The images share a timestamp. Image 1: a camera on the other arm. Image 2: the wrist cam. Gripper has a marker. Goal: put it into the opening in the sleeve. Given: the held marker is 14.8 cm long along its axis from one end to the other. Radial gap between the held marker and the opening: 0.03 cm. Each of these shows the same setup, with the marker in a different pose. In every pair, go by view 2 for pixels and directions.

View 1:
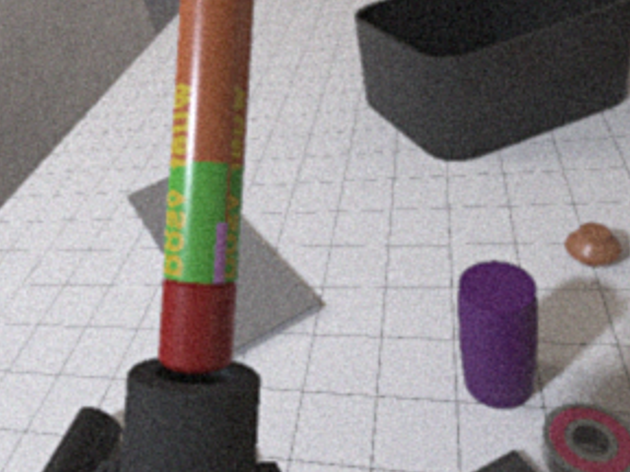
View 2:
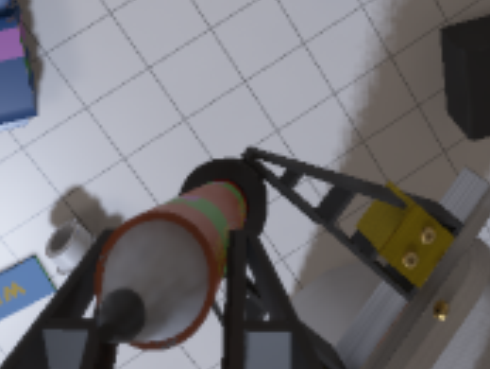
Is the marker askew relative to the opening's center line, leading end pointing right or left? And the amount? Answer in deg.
0°
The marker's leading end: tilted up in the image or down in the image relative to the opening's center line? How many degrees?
0°

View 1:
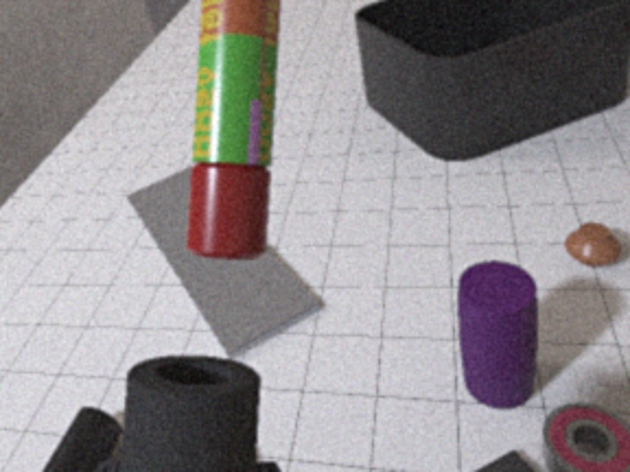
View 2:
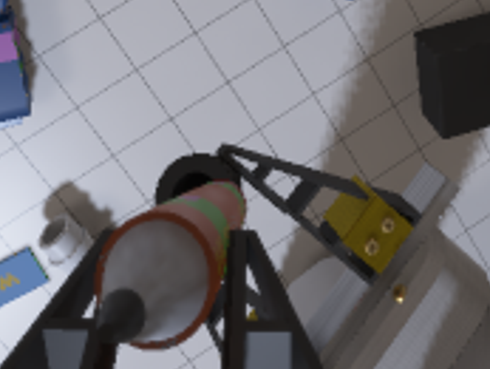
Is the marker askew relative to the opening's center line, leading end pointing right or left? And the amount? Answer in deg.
0°
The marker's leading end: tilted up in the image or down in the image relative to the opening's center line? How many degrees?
0°

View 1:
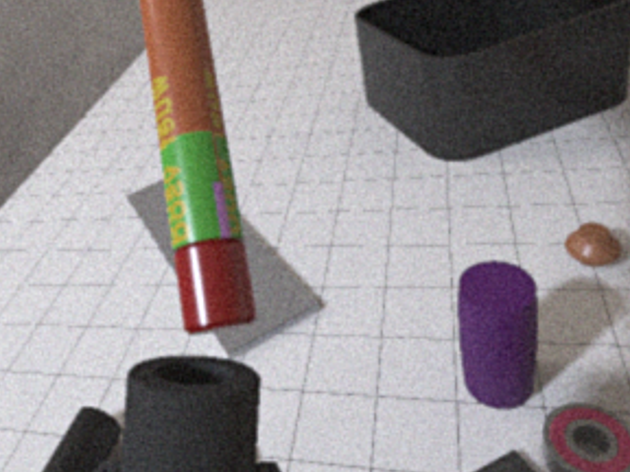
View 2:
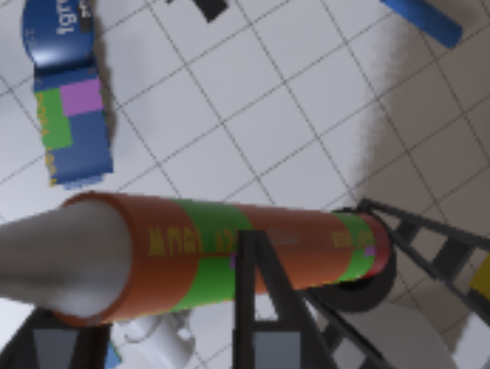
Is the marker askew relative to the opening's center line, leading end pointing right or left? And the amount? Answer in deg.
Right, 20°
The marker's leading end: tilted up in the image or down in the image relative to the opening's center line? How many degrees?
0°

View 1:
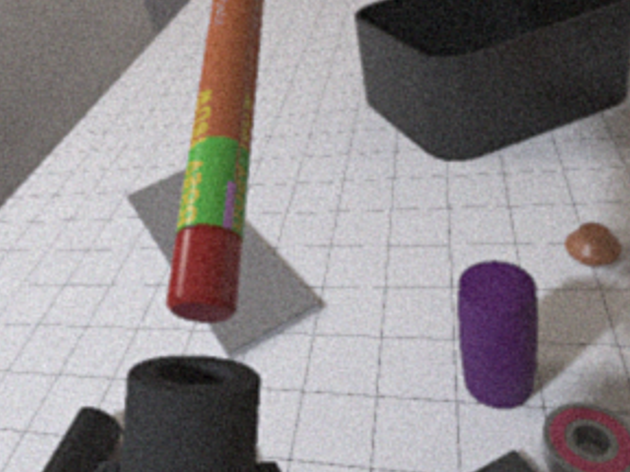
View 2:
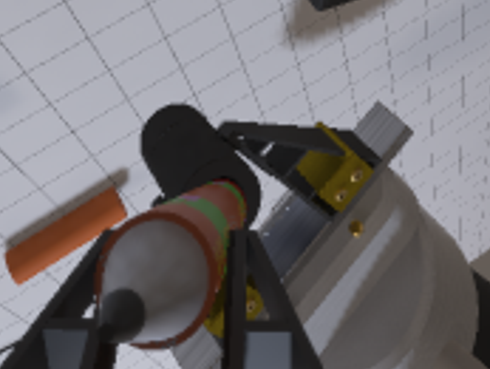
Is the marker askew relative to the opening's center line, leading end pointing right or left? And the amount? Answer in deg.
Right, 20°
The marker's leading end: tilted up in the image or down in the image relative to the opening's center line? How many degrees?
Down, 21°
